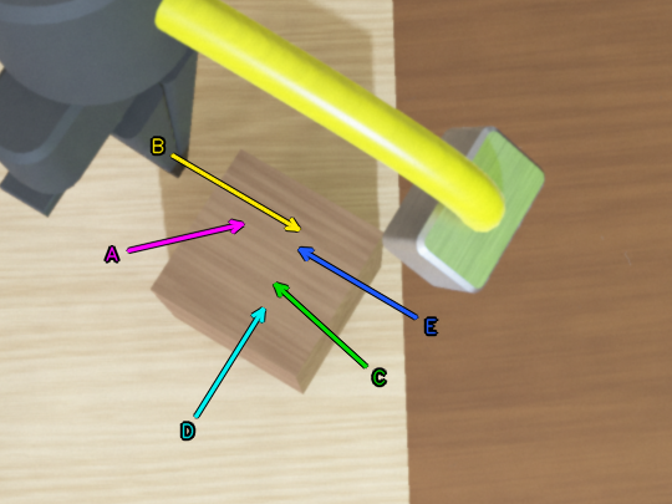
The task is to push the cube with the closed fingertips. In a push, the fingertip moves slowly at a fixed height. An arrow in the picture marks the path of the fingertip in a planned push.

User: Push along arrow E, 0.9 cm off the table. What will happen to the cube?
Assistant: It slides, and turns counterclockwise by about 25° (seen from above).
